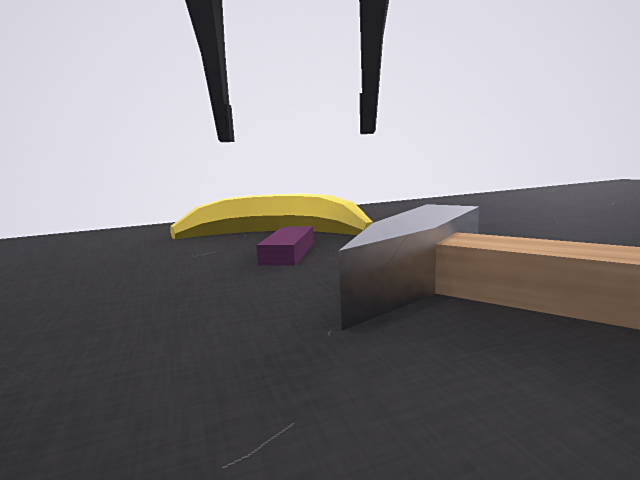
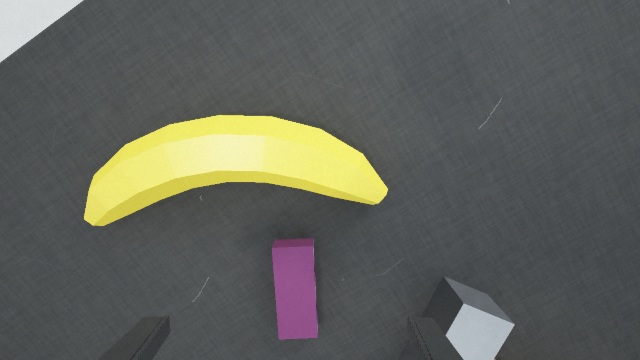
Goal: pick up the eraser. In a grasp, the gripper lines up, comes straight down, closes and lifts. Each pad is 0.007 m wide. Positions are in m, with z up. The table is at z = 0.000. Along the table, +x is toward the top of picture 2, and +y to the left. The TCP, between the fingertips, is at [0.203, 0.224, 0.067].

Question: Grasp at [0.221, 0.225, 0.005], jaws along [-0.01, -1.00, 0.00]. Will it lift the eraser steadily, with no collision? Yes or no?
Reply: No
